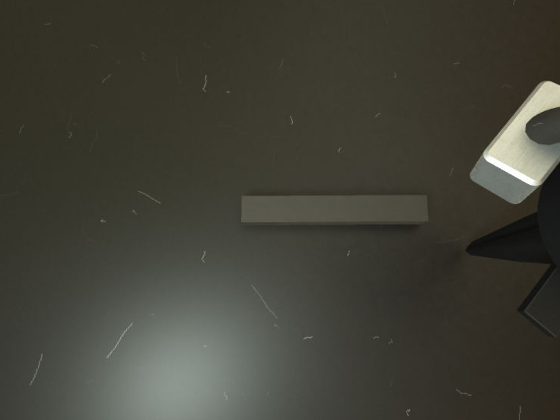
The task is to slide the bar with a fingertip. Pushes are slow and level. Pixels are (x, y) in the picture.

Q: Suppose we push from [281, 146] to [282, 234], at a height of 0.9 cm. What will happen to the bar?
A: It slides, and turns counterclockwise by about 25° (seen from above).
